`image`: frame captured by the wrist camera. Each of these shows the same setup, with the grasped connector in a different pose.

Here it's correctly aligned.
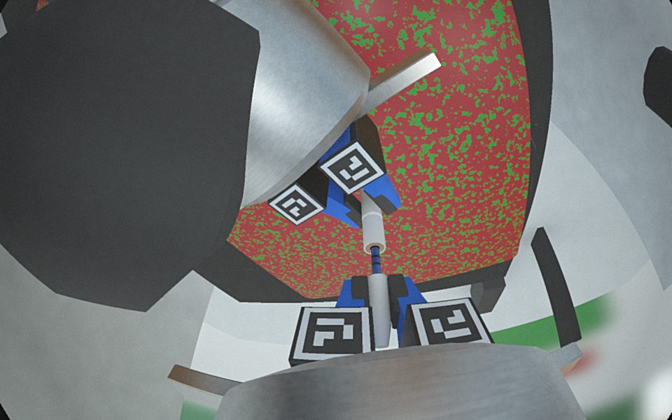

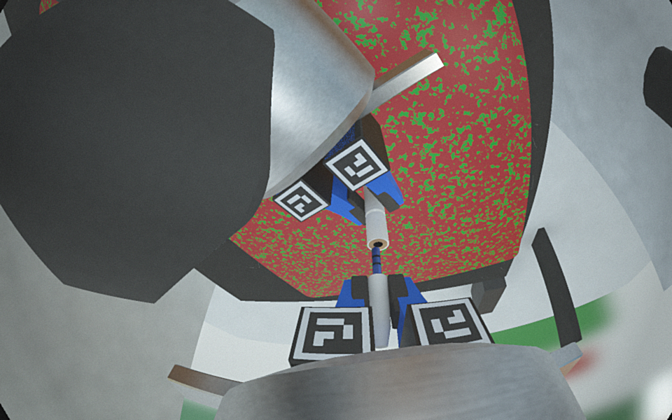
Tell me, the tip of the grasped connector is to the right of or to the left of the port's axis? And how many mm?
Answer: Left, 1.2 mm
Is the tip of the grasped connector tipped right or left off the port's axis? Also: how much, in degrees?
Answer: 0 degrees
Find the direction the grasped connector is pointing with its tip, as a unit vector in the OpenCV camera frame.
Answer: [0.04, -0.71, 0.71]
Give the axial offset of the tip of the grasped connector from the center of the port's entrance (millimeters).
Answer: 2.2 mm

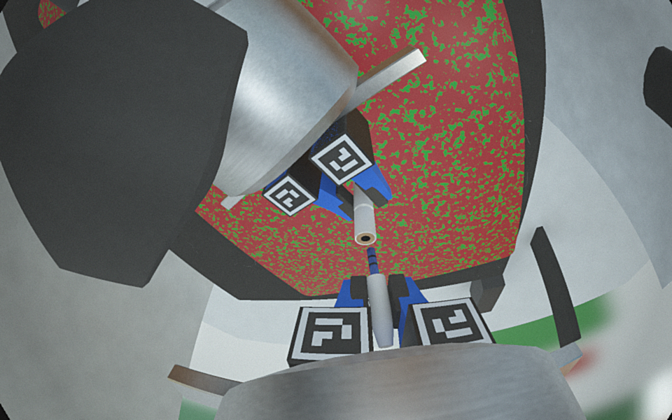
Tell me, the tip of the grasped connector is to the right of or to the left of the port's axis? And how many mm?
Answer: Right, 1.8 mm
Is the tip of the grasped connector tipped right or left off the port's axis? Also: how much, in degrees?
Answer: Left, 5 degrees
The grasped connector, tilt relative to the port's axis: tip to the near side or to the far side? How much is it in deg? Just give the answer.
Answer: Near side, 1 degree
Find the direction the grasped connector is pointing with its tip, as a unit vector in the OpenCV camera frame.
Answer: [-0.06, -0.71, 0.70]
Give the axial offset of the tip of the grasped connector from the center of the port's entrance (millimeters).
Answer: 5.2 mm

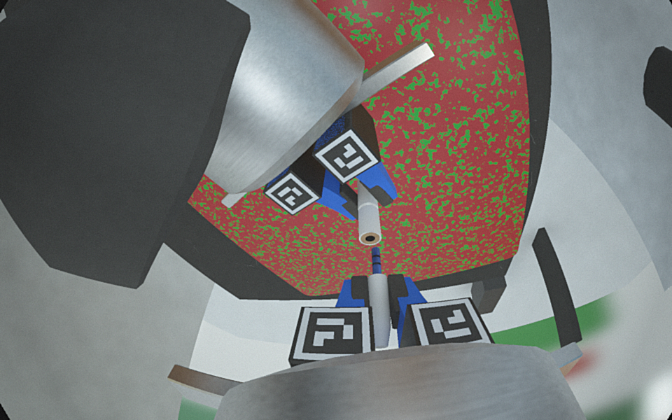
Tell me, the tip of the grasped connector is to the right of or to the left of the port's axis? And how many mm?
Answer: Right, 1.8 mm
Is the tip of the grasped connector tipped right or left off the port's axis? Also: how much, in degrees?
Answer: 0 degrees
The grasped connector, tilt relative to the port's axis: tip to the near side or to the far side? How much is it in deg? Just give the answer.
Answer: 0 degrees
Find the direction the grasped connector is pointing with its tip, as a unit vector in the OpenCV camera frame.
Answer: [0.03, -0.71, 0.71]
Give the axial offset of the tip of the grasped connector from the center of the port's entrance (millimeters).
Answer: 3.1 mm

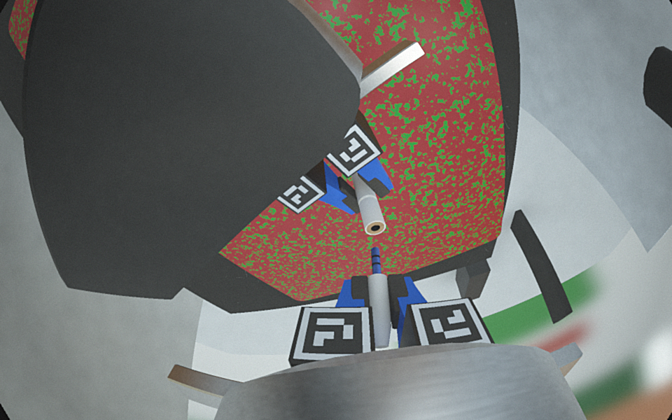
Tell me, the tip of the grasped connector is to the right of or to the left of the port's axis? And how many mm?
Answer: Left, 2.5 mm
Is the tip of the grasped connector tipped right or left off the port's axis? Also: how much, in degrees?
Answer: Right, 8 degrees
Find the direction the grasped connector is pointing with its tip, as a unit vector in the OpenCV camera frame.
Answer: [0.02, -0.71, 0.71]
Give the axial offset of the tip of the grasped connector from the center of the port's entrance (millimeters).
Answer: 9.2 mm

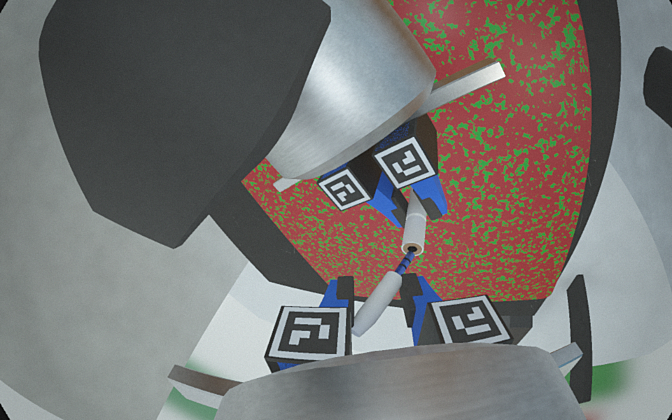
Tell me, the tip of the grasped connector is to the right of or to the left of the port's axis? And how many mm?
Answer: Left, 0.1 mm
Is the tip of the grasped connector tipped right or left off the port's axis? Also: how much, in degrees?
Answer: Right, 20 degrees
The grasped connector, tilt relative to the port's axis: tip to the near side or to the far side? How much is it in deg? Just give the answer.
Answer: Far side, 3 degrees
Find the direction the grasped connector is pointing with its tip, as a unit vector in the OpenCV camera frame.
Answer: [0.61, -0.55, 0.56]
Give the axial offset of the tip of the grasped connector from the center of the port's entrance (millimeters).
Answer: 0.6 mm

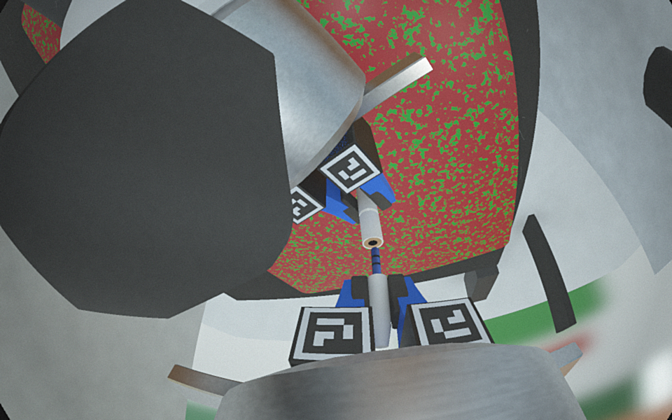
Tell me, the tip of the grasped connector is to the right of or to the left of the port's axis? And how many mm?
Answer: Right, 0.5 mm
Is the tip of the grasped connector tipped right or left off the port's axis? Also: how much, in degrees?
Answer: Right, 3 degrees
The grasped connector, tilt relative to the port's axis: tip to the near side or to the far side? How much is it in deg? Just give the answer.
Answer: Far side, 2 degrees
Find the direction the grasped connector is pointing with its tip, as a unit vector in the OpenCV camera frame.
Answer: [0.02, -0.71, 0.71]
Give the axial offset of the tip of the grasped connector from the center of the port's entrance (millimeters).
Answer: 5.1 mm

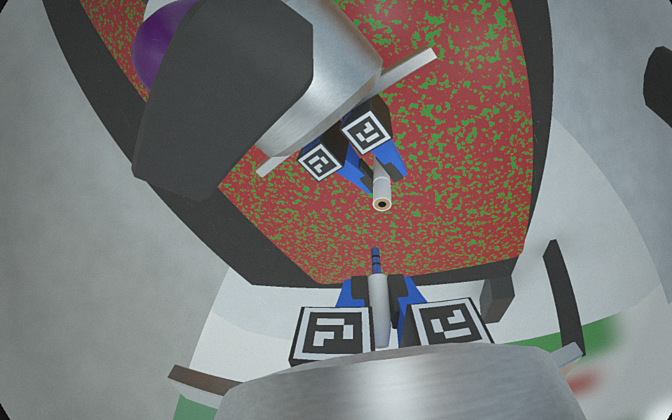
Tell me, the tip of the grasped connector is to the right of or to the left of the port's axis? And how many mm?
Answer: Left, 3.0 mm
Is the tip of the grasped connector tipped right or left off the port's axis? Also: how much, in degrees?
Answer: Left, 6 degrees
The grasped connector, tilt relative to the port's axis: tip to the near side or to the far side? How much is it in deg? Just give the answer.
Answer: Near side, 1 degree
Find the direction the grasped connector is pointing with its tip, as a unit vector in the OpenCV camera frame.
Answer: [0.02, -0.71, 0.71]
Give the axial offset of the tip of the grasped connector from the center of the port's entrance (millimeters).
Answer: 27.4 mm
